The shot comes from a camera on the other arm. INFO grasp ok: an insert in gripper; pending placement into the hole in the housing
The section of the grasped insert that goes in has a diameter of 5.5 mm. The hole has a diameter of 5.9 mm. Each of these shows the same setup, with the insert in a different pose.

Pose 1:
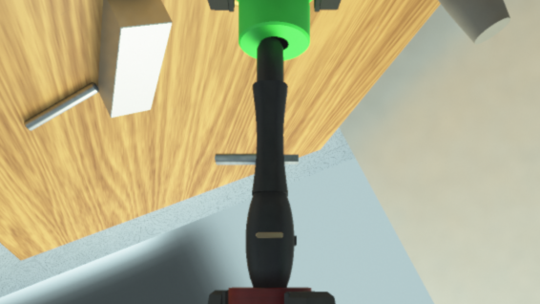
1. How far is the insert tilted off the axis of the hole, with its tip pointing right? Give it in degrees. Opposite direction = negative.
0
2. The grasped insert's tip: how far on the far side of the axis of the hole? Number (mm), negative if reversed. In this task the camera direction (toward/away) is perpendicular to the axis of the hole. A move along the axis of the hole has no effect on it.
-1
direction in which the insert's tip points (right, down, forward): [0.00, -1.00, 0.10]

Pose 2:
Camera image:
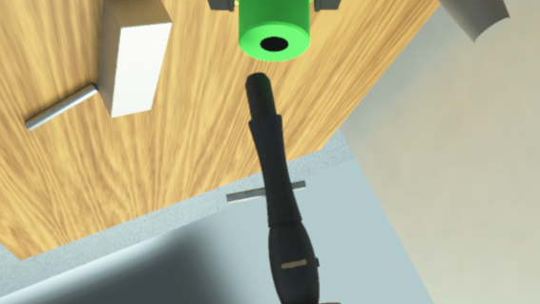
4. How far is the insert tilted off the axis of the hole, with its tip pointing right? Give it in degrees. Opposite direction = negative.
-11
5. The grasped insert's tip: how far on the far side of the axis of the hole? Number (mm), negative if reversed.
2
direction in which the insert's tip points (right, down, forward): [-0.19, -0.98, 0.05]

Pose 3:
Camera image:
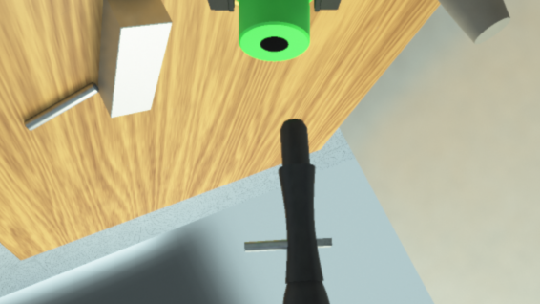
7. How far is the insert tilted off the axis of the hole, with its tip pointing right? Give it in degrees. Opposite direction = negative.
-3
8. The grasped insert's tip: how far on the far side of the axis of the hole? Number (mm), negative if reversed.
-2
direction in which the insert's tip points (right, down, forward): [-0.06, -0.99, 0.15]

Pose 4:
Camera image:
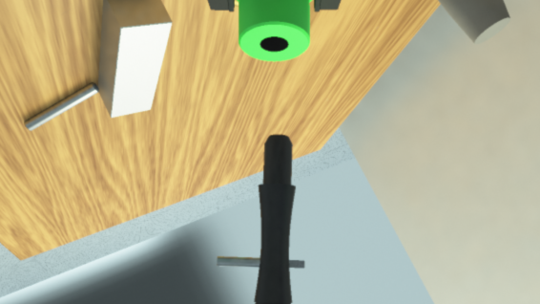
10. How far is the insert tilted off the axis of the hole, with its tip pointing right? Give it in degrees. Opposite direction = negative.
2
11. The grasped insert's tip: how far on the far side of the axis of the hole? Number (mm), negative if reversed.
-4
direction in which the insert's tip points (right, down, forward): [0.03, -1.00, 0.06]

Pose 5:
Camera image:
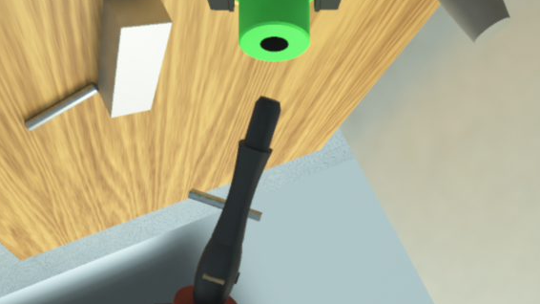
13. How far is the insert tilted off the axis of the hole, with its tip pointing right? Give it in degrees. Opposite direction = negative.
18
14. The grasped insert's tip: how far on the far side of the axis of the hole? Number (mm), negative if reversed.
-2
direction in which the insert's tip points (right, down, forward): [0.31, -0.88, -0.37]

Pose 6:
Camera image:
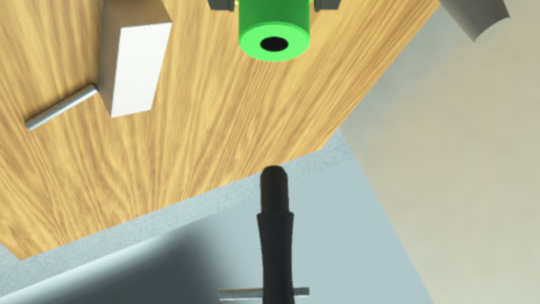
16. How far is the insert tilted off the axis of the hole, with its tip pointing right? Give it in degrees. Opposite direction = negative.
-2
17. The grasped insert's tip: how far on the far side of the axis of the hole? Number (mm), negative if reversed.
-2
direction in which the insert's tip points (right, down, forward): [-0.04, -0.97, 0.25]

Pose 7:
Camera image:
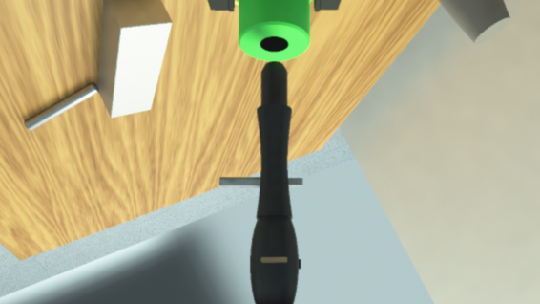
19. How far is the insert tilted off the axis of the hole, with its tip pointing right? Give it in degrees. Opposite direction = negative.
0
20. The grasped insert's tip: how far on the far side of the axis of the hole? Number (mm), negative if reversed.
0
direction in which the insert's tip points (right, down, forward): [0.00, -1.00, 0.10]

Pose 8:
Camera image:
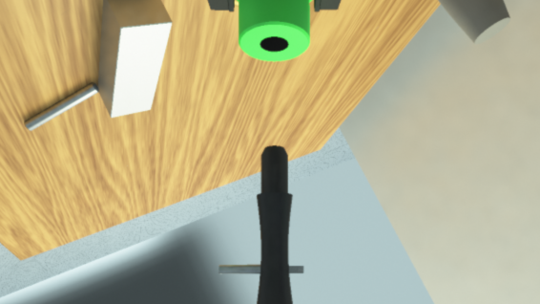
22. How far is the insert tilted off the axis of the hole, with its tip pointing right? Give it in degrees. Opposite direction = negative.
0
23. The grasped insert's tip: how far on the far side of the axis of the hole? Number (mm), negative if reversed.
0
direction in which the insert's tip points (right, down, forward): [0.00, -1.00, 0.10]
